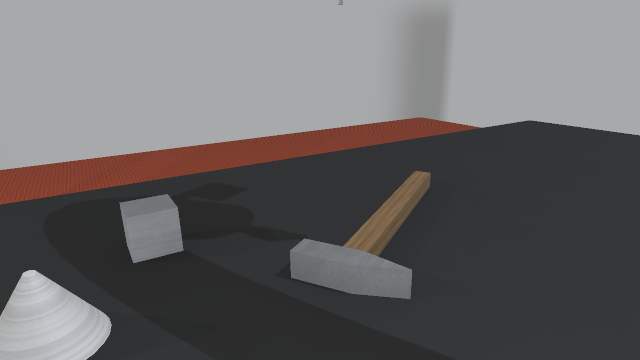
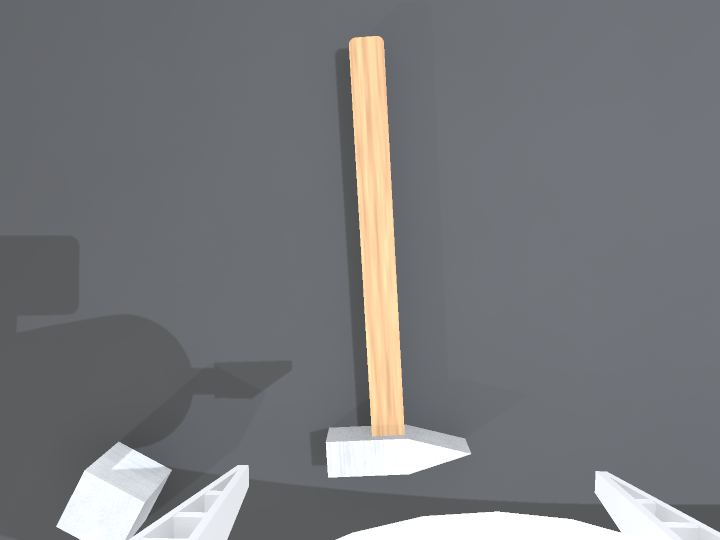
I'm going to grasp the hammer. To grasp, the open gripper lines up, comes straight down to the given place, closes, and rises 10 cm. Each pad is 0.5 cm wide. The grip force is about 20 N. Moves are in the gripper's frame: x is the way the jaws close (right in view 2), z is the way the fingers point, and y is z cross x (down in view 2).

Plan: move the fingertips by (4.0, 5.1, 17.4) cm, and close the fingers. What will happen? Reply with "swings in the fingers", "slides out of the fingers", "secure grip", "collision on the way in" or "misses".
collision on the way in

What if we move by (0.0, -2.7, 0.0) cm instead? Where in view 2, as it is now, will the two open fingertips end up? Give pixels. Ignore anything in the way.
(246, 363) and (600, 367)

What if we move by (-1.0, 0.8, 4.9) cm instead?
(256, 425) and (500, 429)

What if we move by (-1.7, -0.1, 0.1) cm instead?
(177, 467) and (516, 473)

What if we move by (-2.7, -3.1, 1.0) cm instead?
(149, 336) and (472, 339)

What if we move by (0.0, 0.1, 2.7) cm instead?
(272, 432) and (554, 436)

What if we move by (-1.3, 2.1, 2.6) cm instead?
(228, 501) and (508, 506)
